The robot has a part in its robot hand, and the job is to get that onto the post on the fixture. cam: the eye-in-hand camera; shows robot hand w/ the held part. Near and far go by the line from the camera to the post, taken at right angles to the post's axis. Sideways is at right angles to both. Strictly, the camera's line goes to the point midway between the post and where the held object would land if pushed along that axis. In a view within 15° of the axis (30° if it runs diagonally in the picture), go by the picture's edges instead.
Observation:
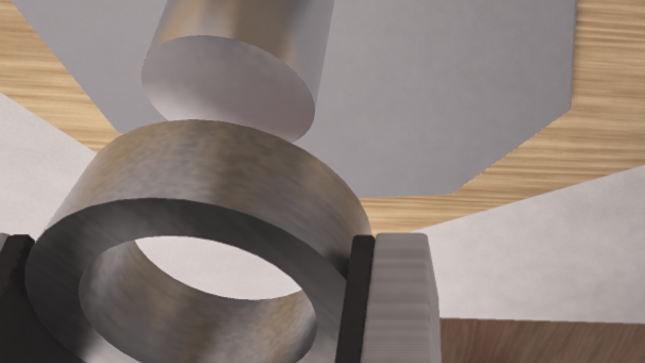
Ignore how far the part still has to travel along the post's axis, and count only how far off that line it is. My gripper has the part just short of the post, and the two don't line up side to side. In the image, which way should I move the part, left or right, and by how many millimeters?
Left, 4 mm
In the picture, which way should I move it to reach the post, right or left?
left
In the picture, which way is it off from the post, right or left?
right
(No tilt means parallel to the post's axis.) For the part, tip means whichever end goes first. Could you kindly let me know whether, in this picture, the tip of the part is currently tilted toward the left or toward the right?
The tip is tilted toward the right.
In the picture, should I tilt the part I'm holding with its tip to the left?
Yes
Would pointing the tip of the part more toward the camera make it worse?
No
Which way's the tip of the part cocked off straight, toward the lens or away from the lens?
Away
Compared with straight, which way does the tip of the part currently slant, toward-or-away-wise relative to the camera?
Away from the camera
